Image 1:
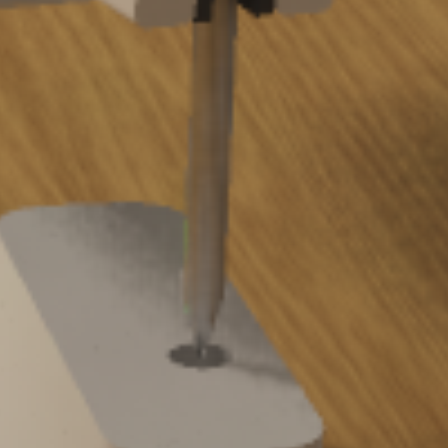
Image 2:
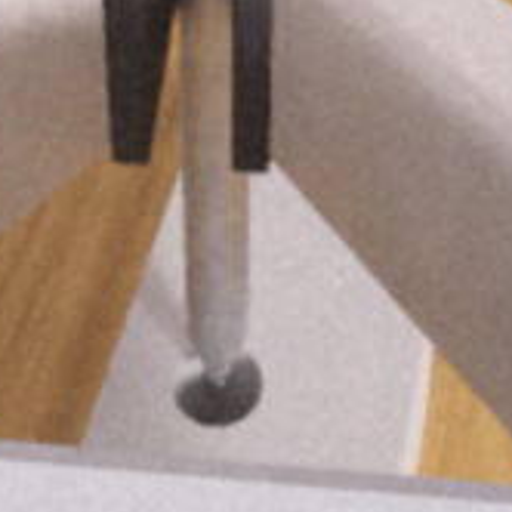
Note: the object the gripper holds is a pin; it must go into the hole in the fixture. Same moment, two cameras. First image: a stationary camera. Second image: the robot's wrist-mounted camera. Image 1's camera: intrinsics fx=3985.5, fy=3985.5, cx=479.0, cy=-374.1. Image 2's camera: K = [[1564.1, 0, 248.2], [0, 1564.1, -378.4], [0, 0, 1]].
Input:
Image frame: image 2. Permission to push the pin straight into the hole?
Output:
Yes. It's lined up and straight, so push it straight in.
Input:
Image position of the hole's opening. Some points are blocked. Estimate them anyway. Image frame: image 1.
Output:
(200, 355)
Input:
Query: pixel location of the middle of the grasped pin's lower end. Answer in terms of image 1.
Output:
(200, 354)
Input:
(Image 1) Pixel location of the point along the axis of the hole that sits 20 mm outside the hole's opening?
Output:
(208, 200)
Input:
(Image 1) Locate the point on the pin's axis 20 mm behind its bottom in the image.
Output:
(207, 199)
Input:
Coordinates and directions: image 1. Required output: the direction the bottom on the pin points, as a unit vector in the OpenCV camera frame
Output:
[-0.06, 0.98, 0.20]
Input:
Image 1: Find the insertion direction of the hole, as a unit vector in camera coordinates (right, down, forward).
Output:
[-0.06, 0.98, 0.20]
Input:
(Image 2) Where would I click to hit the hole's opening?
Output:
(217, 383)
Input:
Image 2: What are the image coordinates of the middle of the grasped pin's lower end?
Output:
(218, 382)
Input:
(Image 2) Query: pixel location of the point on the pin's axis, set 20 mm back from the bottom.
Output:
(216, 230)
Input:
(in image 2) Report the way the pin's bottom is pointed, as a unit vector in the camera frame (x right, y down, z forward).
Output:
[0.00, 0.86, 0.51]
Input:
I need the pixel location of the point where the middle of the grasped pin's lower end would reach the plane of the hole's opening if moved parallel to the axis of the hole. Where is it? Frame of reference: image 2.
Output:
(218, 383)
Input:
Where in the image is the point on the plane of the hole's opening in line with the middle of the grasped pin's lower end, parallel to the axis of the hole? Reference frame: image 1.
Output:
(200, 356)
